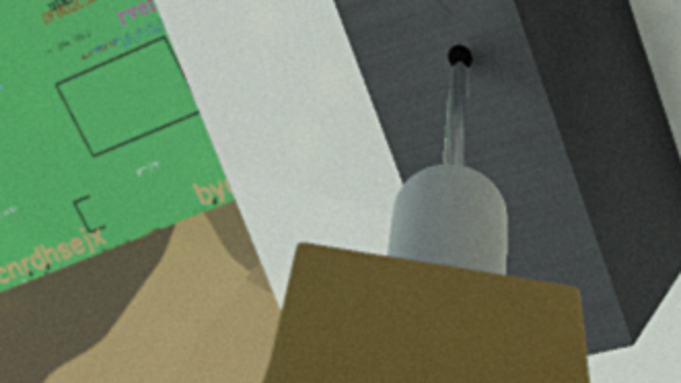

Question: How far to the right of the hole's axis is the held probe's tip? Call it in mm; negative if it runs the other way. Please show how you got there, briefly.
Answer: Leading end at (460, 62), hole at (460, 57)
Gap along the axis ≈ 0.2 mm
Pushed straight in, it lands at (460, 62)
Its miss has a component of 0.6 px to the right
Scale that way ≈ 8.86 px/mm
Offset = 0.6 / 8.86 = 0.1 mm
Answer: 0.1
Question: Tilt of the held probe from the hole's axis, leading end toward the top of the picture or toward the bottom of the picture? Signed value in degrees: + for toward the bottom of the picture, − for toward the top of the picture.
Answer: -4
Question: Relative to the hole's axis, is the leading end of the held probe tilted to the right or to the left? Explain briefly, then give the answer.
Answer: Leading end at (460, 62)
30 mm back along its center line: (452, 174)
If it were straight, that would be at (357, 150)
The difference has a component of 89.4 px to the right
At about 9.93 px/mm, that's 89.4 / 9.93 = 9.0 mm
Its back end leans asin(9.0 / 30) = 17° that way, so its leading end points to the left
Answer: left
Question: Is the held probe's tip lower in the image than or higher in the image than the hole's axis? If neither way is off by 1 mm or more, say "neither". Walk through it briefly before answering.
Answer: Leading end at (460, 62), hole at (460, 57)
Gap along the axis ≈ 0.2 mm
Pushed straight in, it lands at (460, 62)
Its miss has a component of 4.5 px toward the bottom of the picture
Scale that way ≈ 9.12 px/mm
Offset = 4.5 / 9.12 = 0.5 mm
Answer: neither
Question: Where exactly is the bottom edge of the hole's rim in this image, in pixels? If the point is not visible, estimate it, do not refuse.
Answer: (460, 70)
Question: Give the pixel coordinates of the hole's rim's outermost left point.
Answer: (447, 56)
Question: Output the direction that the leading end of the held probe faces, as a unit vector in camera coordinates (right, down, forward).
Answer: [0.00, -0.52, 0.85]
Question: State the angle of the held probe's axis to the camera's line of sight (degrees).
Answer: 20
